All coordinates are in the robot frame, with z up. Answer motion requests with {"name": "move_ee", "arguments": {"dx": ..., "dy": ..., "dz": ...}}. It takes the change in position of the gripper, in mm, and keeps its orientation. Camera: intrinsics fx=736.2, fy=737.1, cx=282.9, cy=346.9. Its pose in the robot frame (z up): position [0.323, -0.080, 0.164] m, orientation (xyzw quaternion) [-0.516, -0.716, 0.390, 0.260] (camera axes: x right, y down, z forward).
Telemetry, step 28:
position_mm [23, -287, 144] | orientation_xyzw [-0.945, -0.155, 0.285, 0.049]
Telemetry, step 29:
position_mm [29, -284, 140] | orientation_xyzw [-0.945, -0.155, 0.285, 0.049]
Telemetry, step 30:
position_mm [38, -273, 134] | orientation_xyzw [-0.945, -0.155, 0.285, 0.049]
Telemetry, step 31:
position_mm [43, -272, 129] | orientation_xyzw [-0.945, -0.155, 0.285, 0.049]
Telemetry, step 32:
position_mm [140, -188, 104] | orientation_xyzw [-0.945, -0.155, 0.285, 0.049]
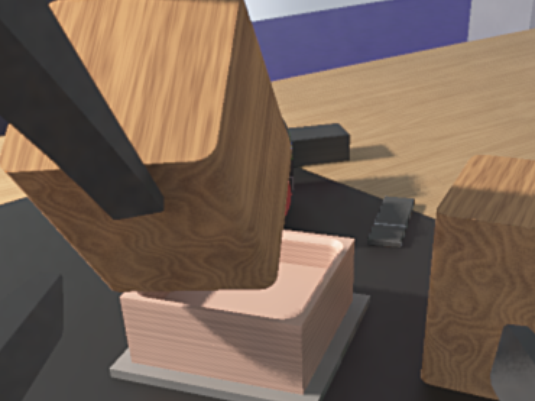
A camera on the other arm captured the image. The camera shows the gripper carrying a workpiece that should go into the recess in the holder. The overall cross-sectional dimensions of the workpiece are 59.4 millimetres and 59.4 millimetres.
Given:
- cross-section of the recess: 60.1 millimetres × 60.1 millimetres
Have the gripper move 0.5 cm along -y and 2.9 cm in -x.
{"name": "move_ee", "arguments": {"dx": -29, "dy": -5, "dz": 0}}
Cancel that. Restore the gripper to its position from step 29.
{"name": "move_ee", "arguments": {"dx": -111, "dy": -96, "dz": 36}}
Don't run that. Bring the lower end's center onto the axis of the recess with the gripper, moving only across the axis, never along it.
{"name": "move_ee", "arguments": {"dx": -19, "dy": 6, "dz": 0}}
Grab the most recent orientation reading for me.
[-0.945, -0.155, 0.285, 0.049]
